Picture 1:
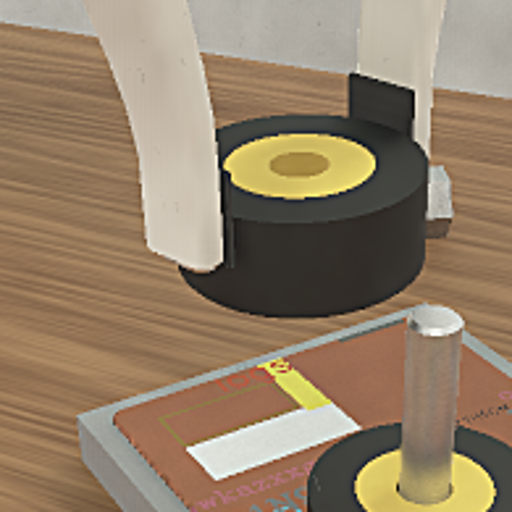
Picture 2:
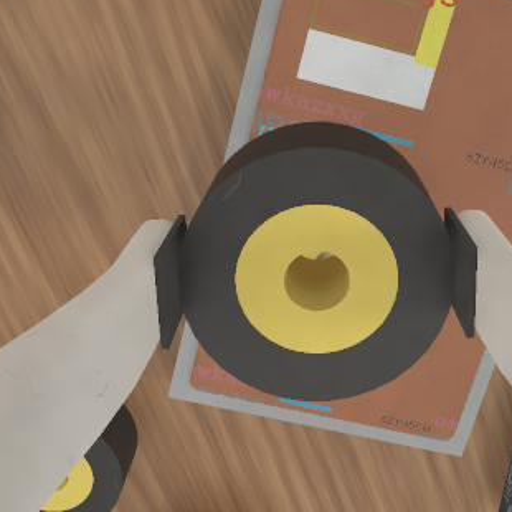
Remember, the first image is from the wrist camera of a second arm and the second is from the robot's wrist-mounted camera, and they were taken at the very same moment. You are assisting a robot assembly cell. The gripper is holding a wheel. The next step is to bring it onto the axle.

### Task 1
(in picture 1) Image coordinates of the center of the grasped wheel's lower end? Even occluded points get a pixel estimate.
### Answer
(301, 258)

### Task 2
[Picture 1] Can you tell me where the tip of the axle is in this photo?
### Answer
(435, 316)

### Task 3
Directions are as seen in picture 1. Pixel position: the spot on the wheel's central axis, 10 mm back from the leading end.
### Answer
(300, 207)

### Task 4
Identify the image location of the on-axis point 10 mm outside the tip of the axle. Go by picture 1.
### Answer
(438, 264)

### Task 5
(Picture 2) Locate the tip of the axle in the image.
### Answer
(339, 351)

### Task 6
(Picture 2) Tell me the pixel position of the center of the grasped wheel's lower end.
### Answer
(317, 234)

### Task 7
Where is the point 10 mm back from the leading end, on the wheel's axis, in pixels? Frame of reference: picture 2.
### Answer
(317, 258)

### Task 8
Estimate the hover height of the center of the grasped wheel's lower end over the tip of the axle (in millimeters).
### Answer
3.2

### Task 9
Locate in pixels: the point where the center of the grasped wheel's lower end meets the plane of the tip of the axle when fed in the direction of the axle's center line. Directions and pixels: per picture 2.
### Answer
(317, 227)

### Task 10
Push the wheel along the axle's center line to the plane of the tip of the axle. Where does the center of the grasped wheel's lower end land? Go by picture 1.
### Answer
(301, 274)

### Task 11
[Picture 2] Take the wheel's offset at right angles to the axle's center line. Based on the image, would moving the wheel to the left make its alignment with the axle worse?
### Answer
Yes

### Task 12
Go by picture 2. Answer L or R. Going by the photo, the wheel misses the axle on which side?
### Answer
L

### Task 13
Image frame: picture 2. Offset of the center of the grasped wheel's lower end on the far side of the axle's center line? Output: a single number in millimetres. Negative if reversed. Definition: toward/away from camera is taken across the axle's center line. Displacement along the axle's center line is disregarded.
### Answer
-28.0

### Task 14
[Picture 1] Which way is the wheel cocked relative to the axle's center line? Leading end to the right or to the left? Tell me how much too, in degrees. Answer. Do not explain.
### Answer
0°

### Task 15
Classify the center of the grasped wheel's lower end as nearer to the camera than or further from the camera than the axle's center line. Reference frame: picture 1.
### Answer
further

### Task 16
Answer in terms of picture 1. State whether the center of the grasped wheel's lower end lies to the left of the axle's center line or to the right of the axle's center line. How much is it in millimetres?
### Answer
23.9 mm left
